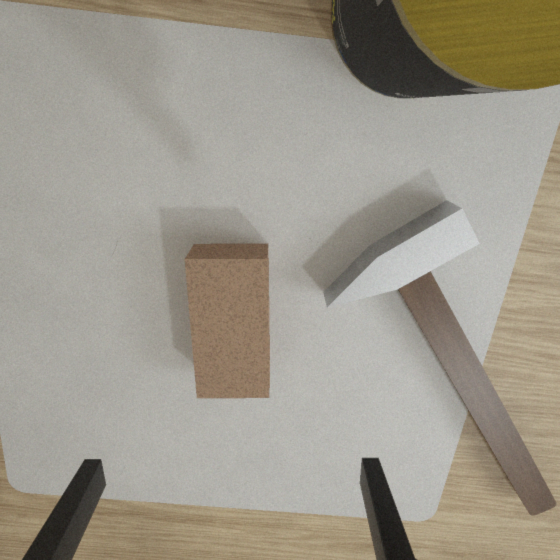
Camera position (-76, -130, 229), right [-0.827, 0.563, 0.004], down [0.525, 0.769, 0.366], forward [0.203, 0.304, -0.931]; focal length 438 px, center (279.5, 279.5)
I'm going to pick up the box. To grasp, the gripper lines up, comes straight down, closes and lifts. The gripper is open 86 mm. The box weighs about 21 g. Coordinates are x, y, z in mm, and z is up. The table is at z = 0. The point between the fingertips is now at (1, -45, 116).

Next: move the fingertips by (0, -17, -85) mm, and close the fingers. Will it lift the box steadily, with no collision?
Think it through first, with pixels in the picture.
Open fingertips: (142, 319) and (313, 318)
Their height above the table: 31 mm
Way in: clear.
Between the pads: nothing. They close 5 mm short of it.
Answer: No.

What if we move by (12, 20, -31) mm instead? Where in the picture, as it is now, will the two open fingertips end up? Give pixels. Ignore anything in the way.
(143, 457) and (348, 456)

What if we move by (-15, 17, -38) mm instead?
(192, 411) and (396, 410)

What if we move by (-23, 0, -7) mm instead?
(161, 427) and (415, 426)

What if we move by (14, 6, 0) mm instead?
(84, 500) and (333, 499)

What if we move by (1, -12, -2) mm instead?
(79, 446) and (339, 445)

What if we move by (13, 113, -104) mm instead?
(269, 467) and (403, 466)

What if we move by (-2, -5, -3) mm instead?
(101, 454) and (357, 452)

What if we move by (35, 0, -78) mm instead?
(109, 384) and (275, 383)
